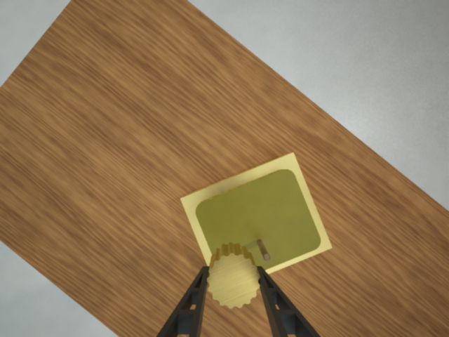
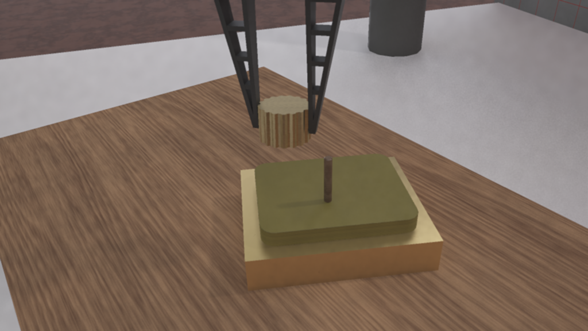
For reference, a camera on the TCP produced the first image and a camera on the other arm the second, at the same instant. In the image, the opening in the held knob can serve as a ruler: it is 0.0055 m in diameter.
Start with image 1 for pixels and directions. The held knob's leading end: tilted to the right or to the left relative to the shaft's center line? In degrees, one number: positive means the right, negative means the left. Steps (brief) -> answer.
Leading end at [232, 265]
20 mm back along its center line: [233, 279]
If it were straight, that would be at [233, 282]
The difference has a component of 0.7 px to the right
At about 1.7 px/mm, that's 0.7 / 1.7 = 0.4 mm
Its rear end leans asin(0.4 / 20) = 1° that way, so its leading end points to the left
Final answer: -1

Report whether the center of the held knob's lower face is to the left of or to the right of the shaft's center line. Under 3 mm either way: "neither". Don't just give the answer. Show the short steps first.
Leading end at [232, 265], shaft at [267, 257]
Gap along the axis ≈ 10.8 mm
Pushed straight on, it lands at [231, 257]
Its miss has a component of 34.3 px to the left
Scale that way ≈ 1.34 px/mm
Offset = 34.3 / 1.34 = 25.6 mm
Final answer: Left

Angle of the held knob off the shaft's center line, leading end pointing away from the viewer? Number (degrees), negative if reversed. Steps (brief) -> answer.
If it were straight, the held knob would be seen about 26° from end-on
It's seen about 23° from end-on
Its rear end leans 26 - 23 = 3° toward the viewer, so its leading end points away from the viewer
Final answer: 3
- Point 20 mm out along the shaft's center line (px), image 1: [273, 272]
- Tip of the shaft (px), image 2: [328, 157]
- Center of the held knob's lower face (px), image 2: [285, 137]
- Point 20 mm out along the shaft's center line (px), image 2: [328, 127]
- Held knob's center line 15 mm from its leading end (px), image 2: [284, 114]
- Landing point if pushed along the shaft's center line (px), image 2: [285, 152]

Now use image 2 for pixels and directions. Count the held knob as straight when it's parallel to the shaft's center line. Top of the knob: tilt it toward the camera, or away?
Toward
